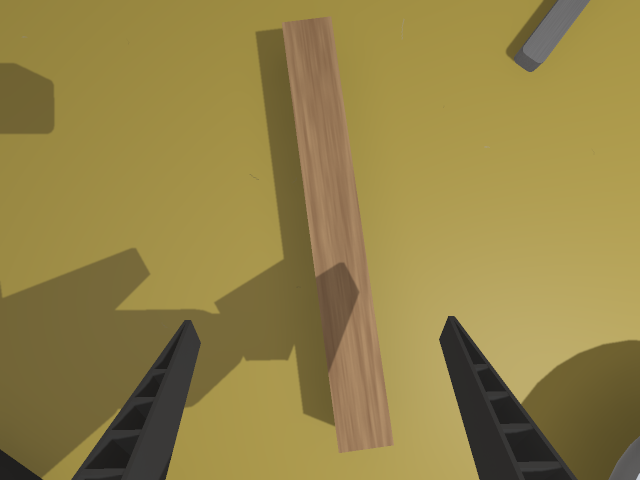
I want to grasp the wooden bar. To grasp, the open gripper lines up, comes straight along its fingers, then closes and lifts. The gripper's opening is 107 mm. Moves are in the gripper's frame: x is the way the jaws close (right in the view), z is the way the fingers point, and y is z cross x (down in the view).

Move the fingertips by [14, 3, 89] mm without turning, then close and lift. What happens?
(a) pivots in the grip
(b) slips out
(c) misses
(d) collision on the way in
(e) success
e
